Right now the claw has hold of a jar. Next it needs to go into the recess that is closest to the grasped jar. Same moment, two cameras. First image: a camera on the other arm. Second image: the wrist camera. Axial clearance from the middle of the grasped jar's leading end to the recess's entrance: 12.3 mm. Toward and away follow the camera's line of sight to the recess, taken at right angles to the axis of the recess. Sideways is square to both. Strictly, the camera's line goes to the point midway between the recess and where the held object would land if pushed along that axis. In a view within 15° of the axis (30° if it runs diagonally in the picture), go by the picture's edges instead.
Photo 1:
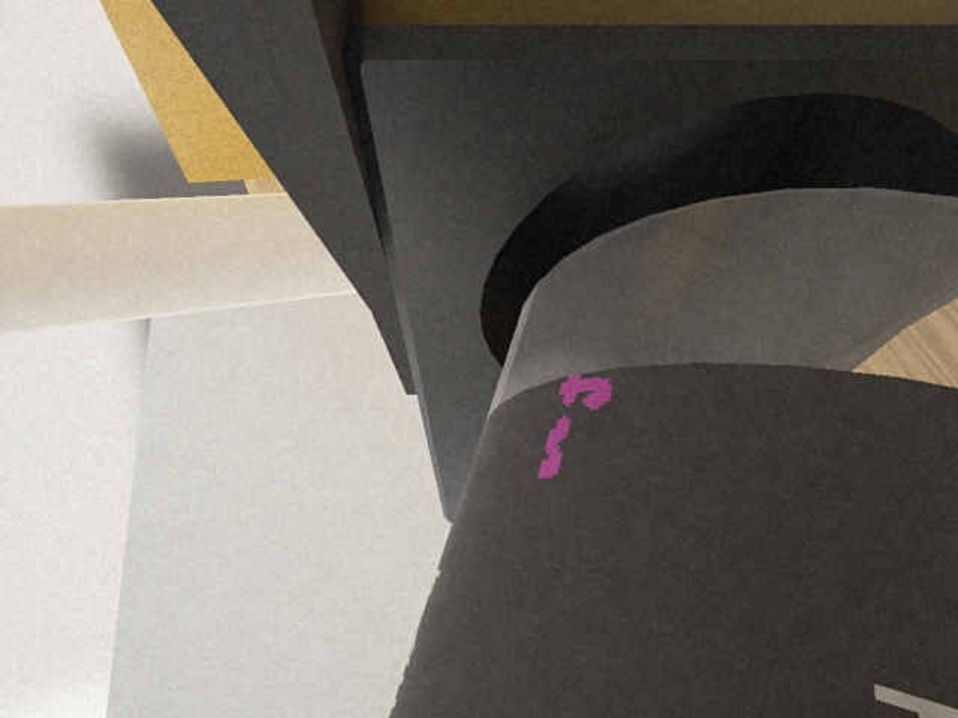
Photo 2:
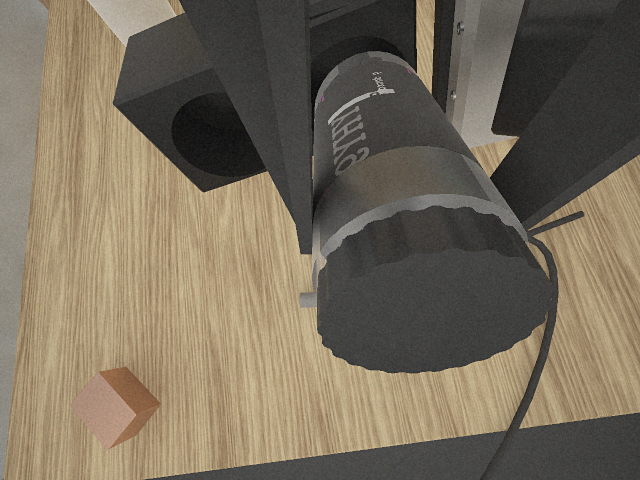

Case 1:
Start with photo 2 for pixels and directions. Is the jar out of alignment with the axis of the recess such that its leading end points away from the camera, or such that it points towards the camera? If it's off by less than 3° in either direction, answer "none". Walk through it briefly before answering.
Leading end at (368, 110)
50 mm back along its center line: (382, 162)
If it were straight, that would be at (396, 186)
The difference has a component of 22.9 px towards the camera
At about 1.5 px/mm, that's 22.9 / 1.5 = 15.3 mm
Its rear end leans asin(15.3 / 50) = 18° that way, so its leading end points away from the camera
So: Away

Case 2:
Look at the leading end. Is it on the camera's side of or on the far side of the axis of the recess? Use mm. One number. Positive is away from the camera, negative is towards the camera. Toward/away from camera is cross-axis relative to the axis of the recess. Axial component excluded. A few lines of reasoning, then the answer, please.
Photo 2: leading end at (368, 110), recess at (353, 95)
Photo 1: leading end at (750, 370), recess at (694, 311)
Let g be the gap along the axis, d the offset away from photo 2's camera, and s the offset to the right in photo 2
s ≈ 4.2 mm
In photo 2 it looks 9.3 mm out along the axis: 0.62 g + 0.79 d - 0.01 s = 9.3
In photo 1 it looks 3.7 mm across the axis (right is positive): 0.92 d + 0.39 s = 3.7
Solving: g = 12.2 mm, d = 2.2 mm
So: +2.2

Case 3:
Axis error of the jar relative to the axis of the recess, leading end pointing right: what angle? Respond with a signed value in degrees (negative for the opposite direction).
+2
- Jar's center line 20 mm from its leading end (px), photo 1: (743, 548)
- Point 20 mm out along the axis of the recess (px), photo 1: (738, 448)
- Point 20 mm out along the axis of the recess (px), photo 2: (362, 121)
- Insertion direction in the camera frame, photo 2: [-0.17, -0.85, 0.50]
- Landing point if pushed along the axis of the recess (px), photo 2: (362, 95)
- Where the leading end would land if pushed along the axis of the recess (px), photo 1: (720, 290)

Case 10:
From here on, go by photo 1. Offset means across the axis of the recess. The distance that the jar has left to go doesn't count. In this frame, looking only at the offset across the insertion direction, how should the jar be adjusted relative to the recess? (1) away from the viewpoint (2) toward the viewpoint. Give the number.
1

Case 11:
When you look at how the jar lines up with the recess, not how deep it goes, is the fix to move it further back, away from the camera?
Yes
